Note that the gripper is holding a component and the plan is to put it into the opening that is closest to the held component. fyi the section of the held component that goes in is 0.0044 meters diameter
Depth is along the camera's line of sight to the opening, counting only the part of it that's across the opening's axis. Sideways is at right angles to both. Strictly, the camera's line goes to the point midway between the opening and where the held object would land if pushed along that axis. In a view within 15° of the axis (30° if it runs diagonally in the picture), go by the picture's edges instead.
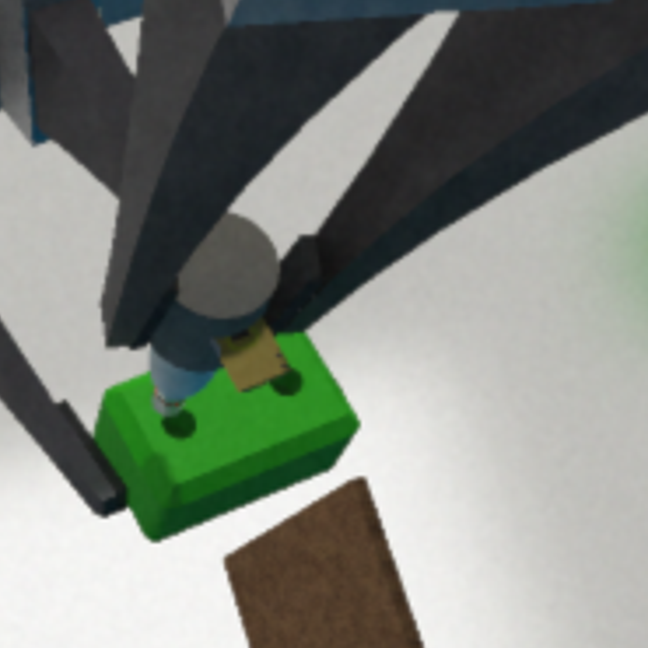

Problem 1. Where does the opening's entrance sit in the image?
(179, 423)
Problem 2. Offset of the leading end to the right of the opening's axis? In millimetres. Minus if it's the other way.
-3
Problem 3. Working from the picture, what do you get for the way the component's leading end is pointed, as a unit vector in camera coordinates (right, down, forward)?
[0.00, 0.37, 0.93]
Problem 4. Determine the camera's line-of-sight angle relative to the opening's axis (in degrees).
27.2
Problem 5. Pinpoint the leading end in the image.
(167, 401)
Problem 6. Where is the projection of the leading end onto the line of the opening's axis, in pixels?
(193, 386)
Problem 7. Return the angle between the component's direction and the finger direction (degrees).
7.7
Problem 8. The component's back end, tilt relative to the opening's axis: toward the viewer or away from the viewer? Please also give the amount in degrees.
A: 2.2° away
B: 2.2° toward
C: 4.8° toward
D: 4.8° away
C
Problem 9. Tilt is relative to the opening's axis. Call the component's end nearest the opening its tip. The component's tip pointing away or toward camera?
away
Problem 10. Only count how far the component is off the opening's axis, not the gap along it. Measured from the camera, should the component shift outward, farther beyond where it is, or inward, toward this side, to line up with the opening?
Outward
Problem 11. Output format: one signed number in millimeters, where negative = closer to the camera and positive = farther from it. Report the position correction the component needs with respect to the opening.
4
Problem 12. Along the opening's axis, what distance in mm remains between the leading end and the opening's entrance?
12 mm
